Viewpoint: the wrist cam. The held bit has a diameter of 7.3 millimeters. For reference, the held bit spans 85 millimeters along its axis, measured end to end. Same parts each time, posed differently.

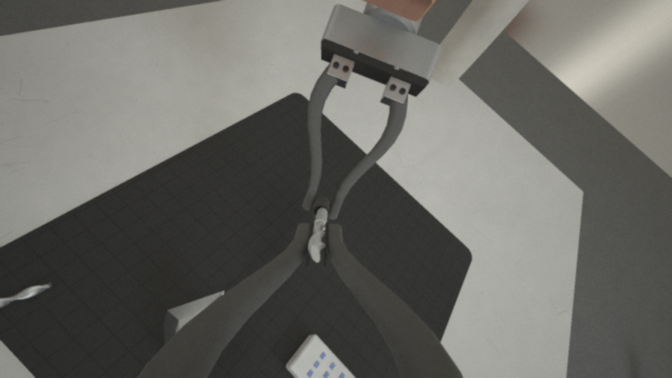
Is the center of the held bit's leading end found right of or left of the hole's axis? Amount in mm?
Right, 1.4 mm
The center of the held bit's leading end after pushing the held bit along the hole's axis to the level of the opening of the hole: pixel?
[322, 212]
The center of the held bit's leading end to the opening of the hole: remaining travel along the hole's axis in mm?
Unclear from nearly end-on: roughly 0 to 10 mm. A side view would settle it.

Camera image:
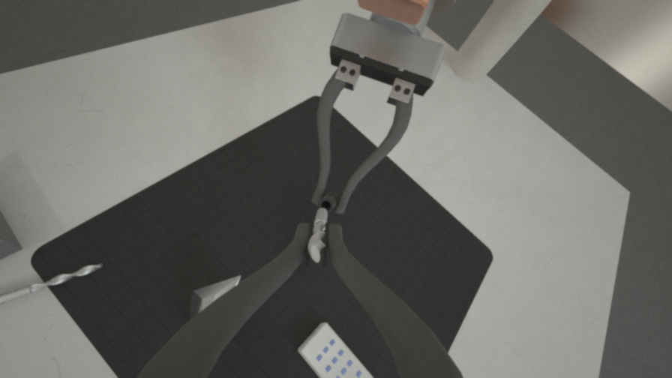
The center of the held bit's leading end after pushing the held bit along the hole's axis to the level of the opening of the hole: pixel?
[325, 208]
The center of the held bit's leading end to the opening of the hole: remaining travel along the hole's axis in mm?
Unclear from nearly end-on: roughly 5 to 27 mm. A side view would settle it.

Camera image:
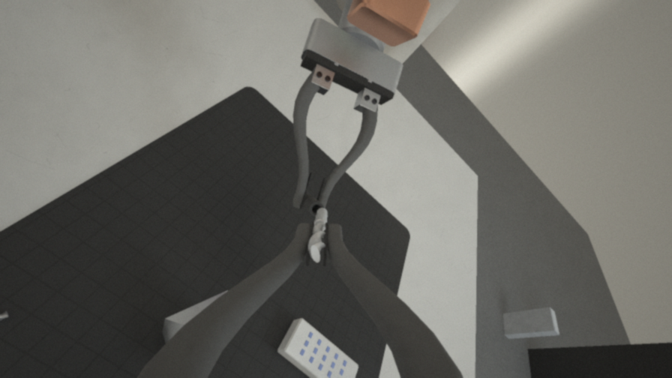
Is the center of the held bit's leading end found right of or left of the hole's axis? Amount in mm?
Left, 2.2 mm
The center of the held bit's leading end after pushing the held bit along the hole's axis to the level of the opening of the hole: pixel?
[314, 205]
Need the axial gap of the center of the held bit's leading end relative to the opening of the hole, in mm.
25.6 mm

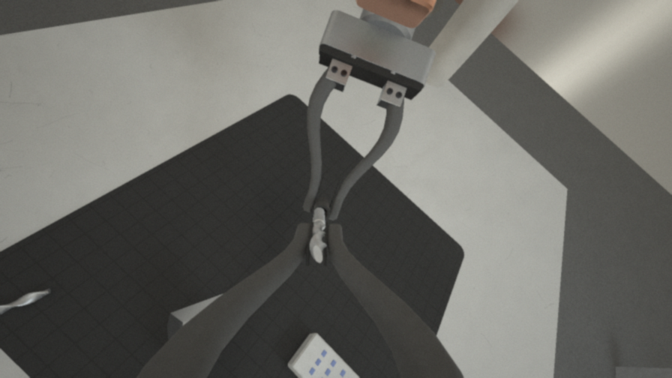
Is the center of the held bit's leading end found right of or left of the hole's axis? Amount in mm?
Left, 1.9 mm
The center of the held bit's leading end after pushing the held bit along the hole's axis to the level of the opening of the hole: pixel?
[319, 211]
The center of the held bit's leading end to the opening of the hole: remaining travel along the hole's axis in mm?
Unclear from nearly end-on: roughly 0 to 15 mm. A side view would settle it.

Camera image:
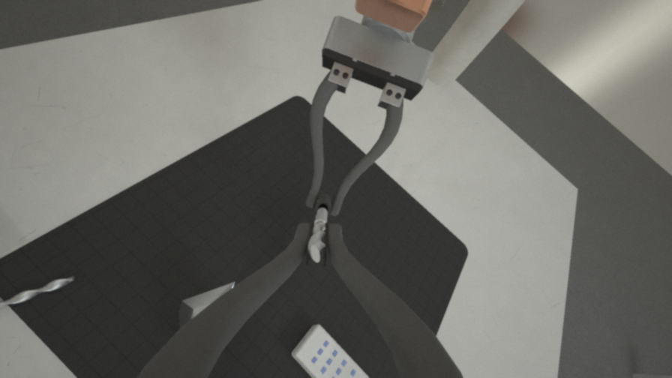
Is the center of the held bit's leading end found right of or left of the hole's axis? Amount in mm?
0.0 mm
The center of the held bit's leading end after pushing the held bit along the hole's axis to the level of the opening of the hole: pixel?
[322, 208]
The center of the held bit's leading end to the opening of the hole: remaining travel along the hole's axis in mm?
Unclear from nearly end-on: roughly 5 to 27 mm. A side view would settle it.
